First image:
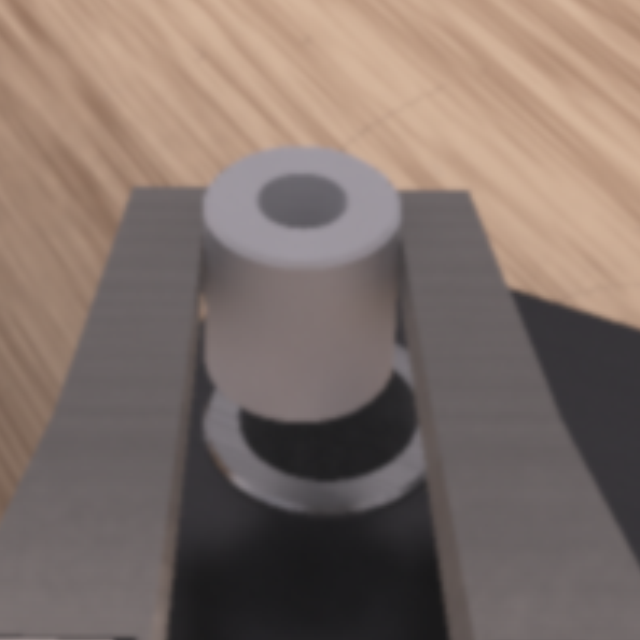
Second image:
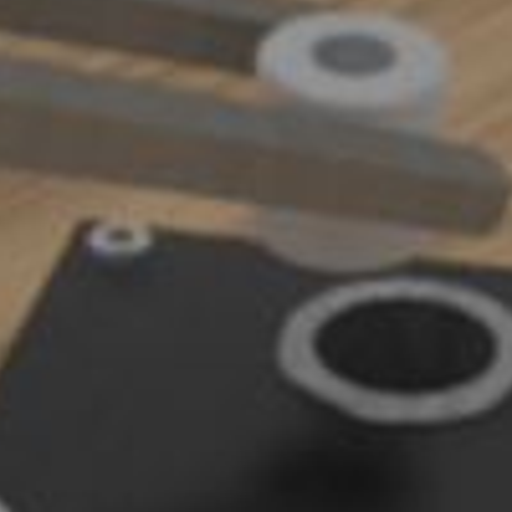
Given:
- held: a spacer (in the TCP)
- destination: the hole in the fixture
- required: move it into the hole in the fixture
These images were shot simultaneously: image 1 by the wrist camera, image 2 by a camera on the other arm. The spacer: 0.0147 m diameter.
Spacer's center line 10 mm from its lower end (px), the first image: [301, 254]
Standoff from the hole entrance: 11 mm
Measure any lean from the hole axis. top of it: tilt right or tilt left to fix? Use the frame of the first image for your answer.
left
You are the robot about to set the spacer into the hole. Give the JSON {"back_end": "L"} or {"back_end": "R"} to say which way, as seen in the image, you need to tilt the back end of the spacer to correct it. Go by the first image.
{"back_end": "L"}
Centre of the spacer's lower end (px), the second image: [342, 219]
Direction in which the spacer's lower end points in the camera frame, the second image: [0.04, 0.83, 0.56]
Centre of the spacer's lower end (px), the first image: [299, 354]
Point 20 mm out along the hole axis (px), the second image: [412, 129]
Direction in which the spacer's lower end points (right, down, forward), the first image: [-0.01, 0.85, 0.52]
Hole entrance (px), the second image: [405, 344]
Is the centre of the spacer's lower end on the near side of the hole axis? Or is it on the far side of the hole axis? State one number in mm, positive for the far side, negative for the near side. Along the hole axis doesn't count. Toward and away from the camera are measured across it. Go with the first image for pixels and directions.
-5
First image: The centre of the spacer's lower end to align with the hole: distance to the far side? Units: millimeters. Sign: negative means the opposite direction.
5
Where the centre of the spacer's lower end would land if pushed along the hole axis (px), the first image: [304, 457]
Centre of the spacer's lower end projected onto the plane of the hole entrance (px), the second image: [339, 339]
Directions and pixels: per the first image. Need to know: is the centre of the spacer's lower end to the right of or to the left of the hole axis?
Left
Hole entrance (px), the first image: [328, 413]
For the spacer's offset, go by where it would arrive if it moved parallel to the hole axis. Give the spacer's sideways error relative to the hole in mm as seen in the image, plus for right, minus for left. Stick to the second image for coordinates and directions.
-5 mm
